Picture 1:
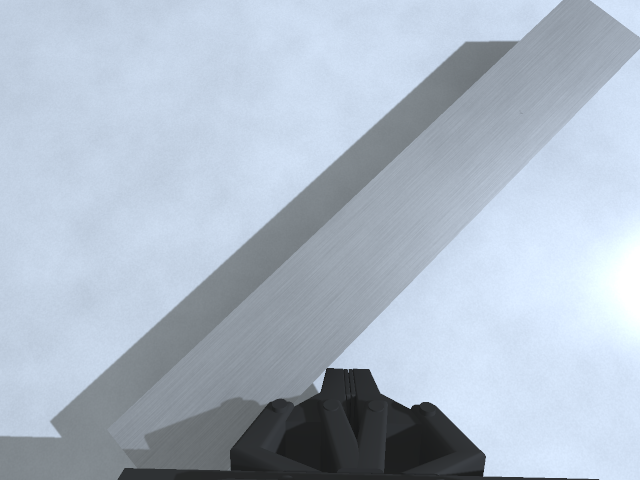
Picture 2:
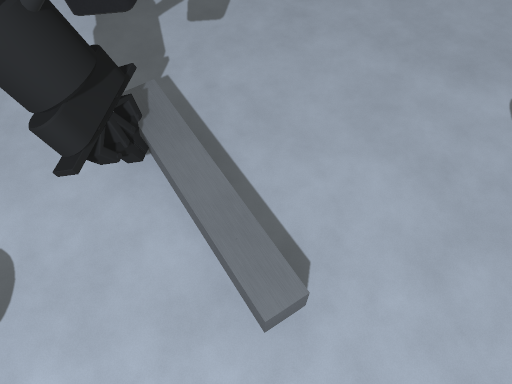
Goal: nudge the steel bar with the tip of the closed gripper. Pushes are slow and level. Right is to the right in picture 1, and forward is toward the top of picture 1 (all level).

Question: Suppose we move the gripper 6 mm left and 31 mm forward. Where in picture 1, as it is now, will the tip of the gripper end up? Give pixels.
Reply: [329, 304]

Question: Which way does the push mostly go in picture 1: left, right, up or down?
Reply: up

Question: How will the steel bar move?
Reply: It slides, and turns clockwise by about 10° (seen from above).
